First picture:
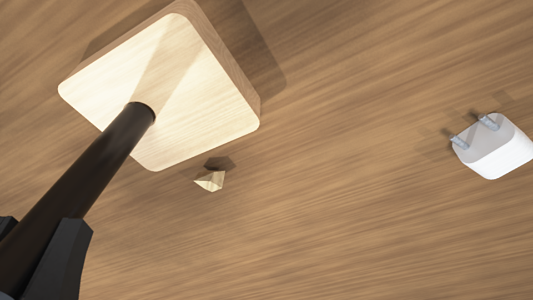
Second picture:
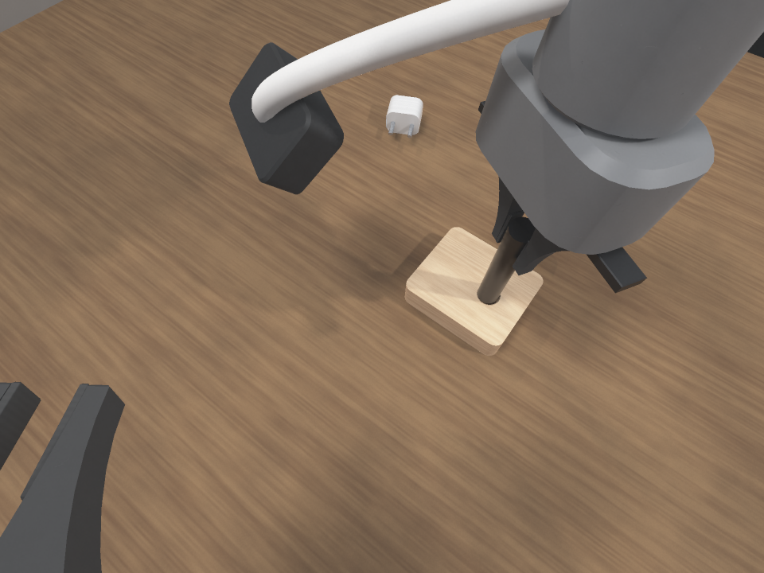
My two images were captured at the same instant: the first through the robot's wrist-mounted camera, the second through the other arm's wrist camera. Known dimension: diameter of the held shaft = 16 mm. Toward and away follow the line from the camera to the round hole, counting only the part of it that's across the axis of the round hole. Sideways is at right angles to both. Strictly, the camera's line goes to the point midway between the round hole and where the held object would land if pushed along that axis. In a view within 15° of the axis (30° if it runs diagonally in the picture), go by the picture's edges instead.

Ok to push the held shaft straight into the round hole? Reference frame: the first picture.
No. Swing the held shaft's rear end 7.2° to the right, pivoting on its tip. Shift the held shaft 0.9 mm further from the camera. Then guide it straight in.
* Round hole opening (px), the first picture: (139, 114)
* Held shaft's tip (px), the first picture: (138, 115)
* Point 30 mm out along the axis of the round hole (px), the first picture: (120, 152)
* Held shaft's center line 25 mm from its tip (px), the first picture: (116, 143)
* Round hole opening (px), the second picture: (488, 294)
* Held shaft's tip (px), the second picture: (488, 293)
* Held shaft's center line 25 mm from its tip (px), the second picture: (494, 281)
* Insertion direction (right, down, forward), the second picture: [-0.01, 0.48, 0.88]
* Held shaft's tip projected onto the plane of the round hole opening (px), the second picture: (487, 294)
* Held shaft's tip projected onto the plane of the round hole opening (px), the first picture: (139, 113)
